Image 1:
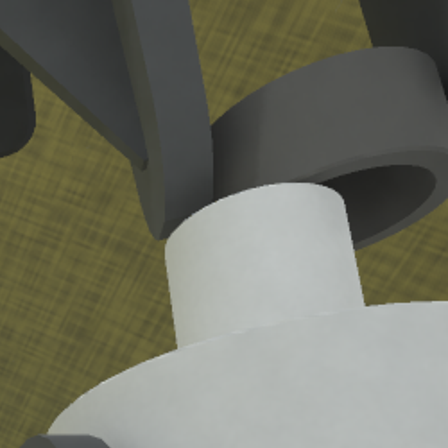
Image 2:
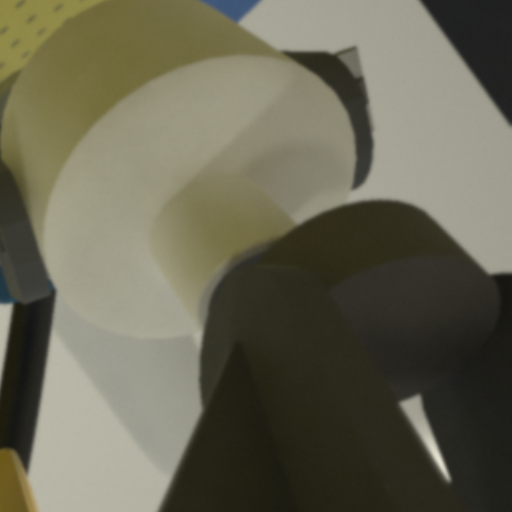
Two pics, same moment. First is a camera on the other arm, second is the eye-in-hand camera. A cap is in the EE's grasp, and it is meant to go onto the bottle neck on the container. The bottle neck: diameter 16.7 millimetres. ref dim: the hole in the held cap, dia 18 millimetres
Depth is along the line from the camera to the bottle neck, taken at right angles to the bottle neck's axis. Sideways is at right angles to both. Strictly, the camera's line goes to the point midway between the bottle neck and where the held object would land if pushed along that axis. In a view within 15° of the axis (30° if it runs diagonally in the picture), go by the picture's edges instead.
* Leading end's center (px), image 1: (330, 218)
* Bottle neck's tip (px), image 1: (250, 229)
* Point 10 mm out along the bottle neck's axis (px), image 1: (236, 149)
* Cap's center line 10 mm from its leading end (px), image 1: (309, 136)
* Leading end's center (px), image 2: (338, 281)
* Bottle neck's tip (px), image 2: (263, 296)
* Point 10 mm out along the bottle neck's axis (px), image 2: (303, 345)
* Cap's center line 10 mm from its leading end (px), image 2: (378, 334)
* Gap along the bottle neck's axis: 1.1 mm
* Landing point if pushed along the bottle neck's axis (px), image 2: (333, 276)
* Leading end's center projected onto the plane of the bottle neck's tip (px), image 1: (332, 227)
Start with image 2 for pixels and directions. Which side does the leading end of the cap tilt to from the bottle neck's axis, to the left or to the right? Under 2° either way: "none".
Right
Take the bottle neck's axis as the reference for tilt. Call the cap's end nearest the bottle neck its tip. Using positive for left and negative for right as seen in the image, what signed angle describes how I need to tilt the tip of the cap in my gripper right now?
5°
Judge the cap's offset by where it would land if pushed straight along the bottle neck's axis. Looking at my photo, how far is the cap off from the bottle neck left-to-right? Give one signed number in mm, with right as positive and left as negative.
+7.3 mm
